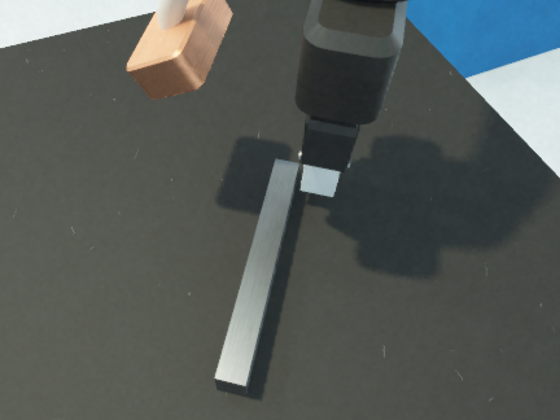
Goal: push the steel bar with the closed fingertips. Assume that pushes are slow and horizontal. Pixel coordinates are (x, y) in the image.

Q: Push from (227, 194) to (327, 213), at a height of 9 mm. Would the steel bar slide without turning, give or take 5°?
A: No.
